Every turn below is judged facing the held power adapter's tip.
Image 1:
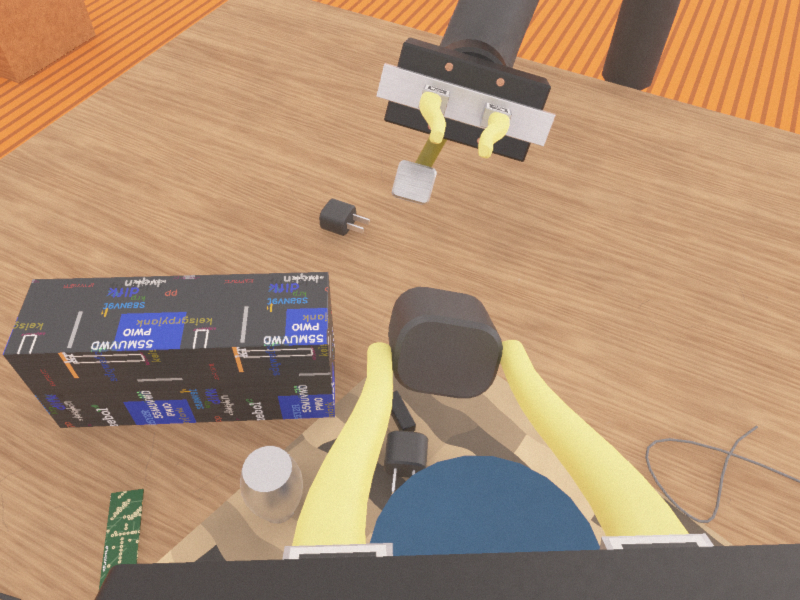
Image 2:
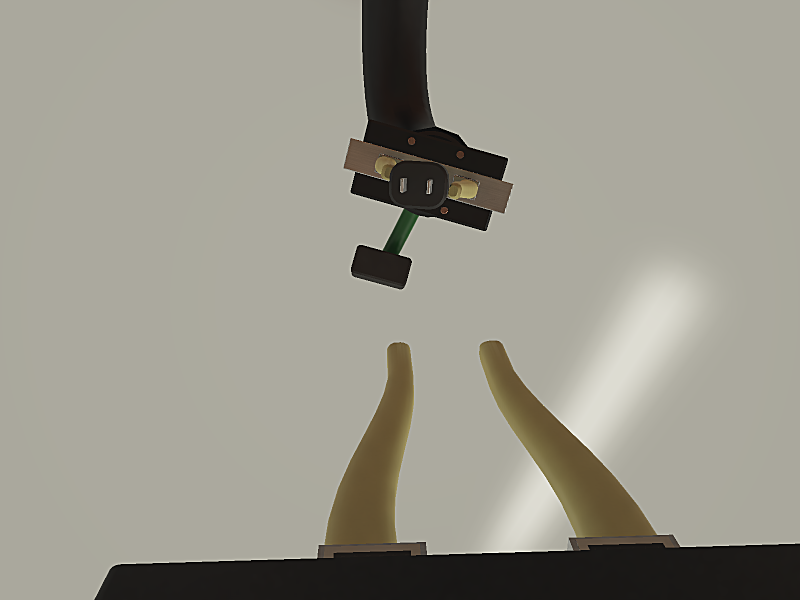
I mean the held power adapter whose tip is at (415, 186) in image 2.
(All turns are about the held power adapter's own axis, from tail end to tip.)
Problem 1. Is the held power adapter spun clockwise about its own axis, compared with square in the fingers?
No
